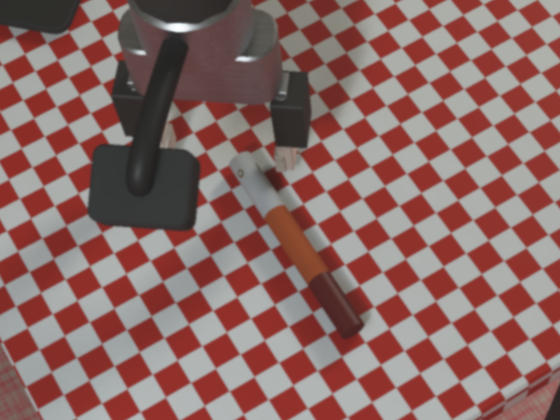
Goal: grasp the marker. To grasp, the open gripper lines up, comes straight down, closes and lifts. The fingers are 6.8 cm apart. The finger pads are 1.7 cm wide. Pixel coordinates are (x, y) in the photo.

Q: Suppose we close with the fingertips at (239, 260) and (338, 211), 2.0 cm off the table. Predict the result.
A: The fingers miss it, and close on air.
